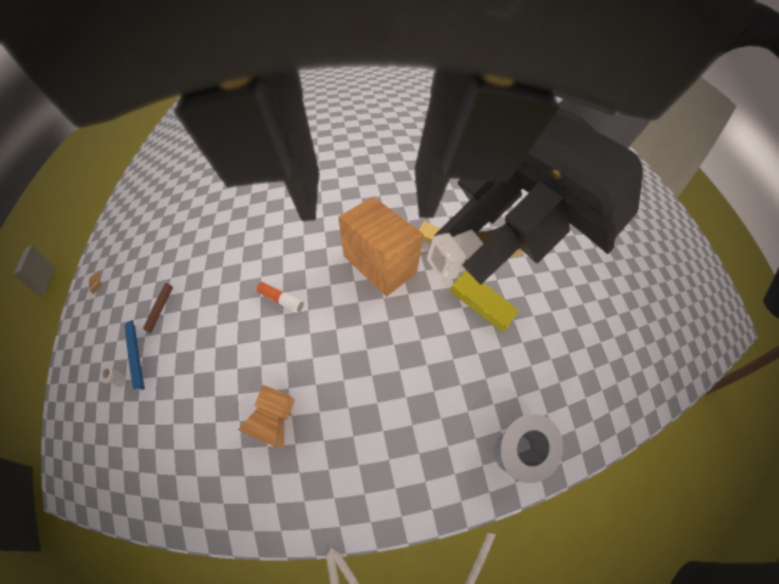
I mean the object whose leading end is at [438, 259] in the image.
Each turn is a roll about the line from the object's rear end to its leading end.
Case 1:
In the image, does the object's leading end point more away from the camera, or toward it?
Toward

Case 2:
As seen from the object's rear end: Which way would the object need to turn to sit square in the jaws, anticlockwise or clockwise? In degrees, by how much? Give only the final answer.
10 deg clockwise

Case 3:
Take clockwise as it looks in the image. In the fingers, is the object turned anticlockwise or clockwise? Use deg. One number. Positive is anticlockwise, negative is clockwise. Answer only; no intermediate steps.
-10
